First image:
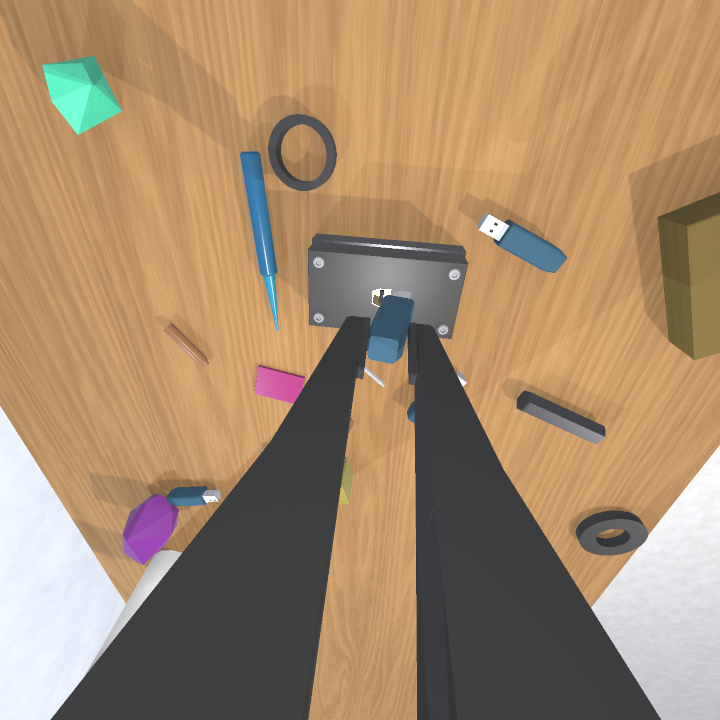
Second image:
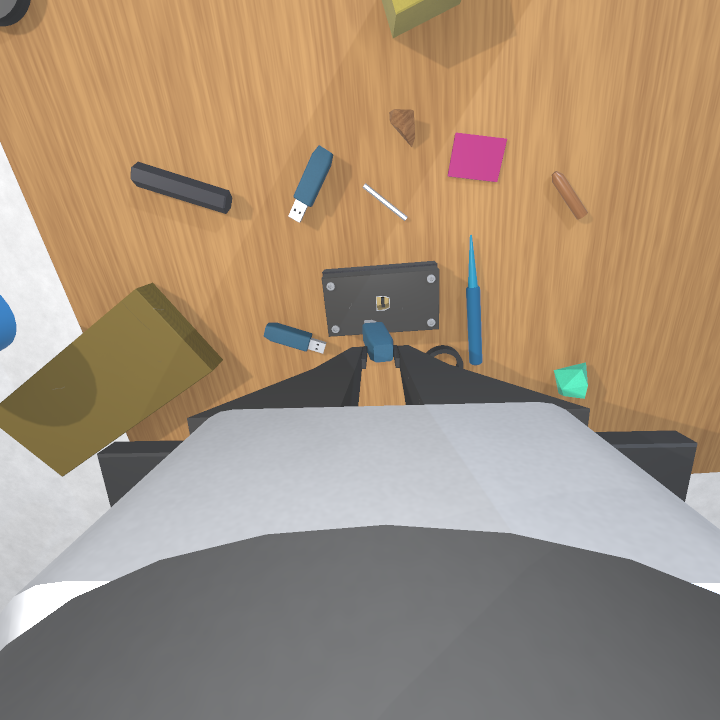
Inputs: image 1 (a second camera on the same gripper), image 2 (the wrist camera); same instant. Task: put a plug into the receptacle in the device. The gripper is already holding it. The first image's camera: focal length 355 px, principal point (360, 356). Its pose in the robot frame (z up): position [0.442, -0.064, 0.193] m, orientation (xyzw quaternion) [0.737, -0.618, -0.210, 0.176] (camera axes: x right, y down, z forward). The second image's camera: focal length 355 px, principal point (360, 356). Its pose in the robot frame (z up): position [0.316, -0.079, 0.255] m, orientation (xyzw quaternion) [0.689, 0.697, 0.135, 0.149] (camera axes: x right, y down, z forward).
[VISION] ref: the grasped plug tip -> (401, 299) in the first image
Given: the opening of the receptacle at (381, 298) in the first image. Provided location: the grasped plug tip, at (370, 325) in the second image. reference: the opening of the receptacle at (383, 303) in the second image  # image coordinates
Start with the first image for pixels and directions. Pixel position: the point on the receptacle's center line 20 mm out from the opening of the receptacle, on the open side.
(379, 314)
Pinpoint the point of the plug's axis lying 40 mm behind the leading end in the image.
(385, 342)
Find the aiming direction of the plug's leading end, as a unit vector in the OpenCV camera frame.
[0.23, -0.50, 0.83]
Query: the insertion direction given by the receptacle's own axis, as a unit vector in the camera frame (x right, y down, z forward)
[0.09, -0.52, 0.85]
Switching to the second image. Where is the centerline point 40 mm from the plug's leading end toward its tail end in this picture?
(381, 349)
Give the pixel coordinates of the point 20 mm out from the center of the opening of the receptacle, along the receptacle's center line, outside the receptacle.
(384, 311)
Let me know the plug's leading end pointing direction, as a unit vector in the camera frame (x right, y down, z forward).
[-0.12, -0.38, 0.92]
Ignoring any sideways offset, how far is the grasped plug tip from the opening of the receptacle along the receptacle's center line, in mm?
20.2 mm
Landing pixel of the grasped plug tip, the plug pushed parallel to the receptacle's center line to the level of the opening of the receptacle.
(370, 316)
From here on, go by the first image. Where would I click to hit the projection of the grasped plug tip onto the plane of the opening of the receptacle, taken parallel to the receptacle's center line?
(401, 283)
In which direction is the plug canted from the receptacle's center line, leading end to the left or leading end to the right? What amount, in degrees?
right, 8 degrees
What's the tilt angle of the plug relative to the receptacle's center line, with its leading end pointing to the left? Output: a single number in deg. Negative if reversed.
-8
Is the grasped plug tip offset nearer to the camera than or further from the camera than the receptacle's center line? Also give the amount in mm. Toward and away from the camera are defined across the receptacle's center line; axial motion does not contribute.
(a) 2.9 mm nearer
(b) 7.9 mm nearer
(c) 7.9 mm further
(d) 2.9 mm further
b
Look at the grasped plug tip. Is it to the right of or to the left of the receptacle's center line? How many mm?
right, 9.5 mm
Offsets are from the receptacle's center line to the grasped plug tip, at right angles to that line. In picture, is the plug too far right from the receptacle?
Yes
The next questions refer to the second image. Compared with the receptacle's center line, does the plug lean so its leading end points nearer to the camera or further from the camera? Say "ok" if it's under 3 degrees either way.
ok
